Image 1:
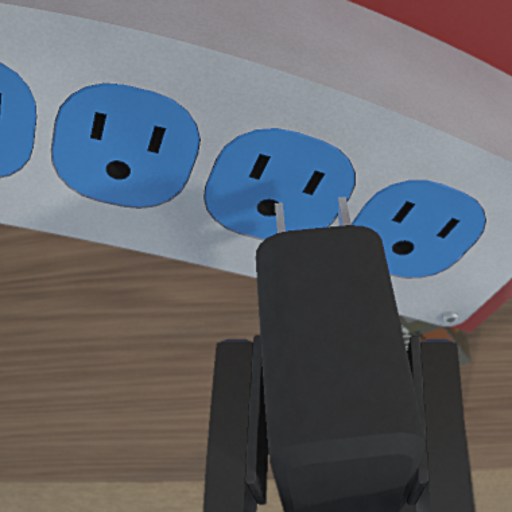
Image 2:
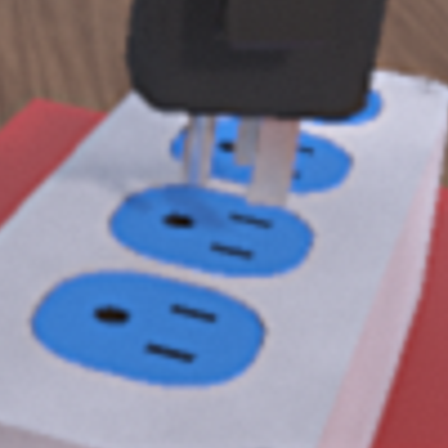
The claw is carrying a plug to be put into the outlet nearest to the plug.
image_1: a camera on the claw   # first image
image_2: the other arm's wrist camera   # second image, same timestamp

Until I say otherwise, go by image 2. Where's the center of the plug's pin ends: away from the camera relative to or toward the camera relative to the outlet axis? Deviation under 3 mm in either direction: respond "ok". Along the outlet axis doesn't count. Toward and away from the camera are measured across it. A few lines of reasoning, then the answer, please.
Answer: Image 2: leading end at (228, 183), outlet at (212, 228)
Image 1: leading end at (311, 227), outlet at (278, 190)
Let g be the gap along the axis, d the offset away from image 2's camera, and s the offset to the right in image 2
s ≈ 1.7 mm
In image 2 it looks 7.6 mm out along the axis: 0.9 g + 0.43 d = 7.6
In image 1 it looks 7.3 mm across the axis (right is positive): -0.99 d + 0.13 s = 7.3
Solving: g = 11.9 mm, d = -7.2 mm
So: toward
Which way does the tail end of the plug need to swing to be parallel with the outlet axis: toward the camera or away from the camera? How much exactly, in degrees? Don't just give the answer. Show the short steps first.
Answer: Leading end at (228, 183)
20 mm back along its center line: (245, 72)
If it were straight, that would be at (243, 68)
The difference has a component of 3.6 px toward the camera
At about 2.17 px/mm, that's 3.6 / 2.17 = 1.7 mm
Its tail end leans asin(1.7 / 20) = 5° that way, so its leading end points away from the camera
So: away, 5°
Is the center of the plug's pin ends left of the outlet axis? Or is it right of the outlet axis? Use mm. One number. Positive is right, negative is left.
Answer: 1.7
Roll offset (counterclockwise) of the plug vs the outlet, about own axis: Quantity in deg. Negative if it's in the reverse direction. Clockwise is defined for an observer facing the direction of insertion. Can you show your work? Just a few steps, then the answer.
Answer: Across its leading end, its midline runs from (179, 181) to (277, 185)
Matched to the outlet, that would run from (180, 170) to (276, 196)
So it's rolled about 25° counterclockwise
So: 25
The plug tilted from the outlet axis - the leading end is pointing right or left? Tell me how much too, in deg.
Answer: left, 2°
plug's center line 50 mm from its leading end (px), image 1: (341, 444)
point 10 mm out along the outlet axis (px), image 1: (277, 222)
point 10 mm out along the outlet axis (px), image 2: (219, 174)
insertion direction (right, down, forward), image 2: [-0.11, 0.96, 0.26]
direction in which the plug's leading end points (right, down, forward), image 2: [-0.13, 0.93, 0.34]
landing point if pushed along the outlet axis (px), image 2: (219, 249)
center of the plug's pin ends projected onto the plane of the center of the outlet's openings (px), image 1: (311, 189)
